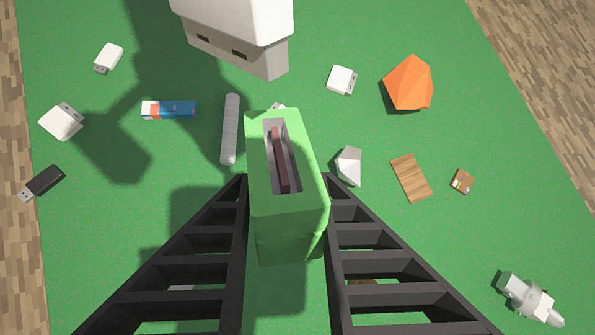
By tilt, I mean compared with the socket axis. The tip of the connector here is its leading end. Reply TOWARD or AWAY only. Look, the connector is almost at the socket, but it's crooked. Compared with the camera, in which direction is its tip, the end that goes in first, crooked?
AWAY

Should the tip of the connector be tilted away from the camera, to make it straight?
No

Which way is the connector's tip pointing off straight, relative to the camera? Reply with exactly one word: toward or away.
away

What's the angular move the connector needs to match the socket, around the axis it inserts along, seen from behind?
37 degrees clockwise

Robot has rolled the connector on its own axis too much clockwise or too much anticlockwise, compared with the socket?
anticlockwise

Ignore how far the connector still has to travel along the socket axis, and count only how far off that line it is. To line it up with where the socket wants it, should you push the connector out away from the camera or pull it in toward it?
Pull in

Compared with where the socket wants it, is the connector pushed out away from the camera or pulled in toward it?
Pushed out

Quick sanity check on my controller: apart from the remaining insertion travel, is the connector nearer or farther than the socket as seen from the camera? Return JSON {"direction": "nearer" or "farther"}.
{"direction": "farther"}

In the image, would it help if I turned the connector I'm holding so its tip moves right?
No

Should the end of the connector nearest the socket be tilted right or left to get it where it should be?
left

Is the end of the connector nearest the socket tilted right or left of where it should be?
right

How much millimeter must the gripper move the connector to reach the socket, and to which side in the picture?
9 mm to the right
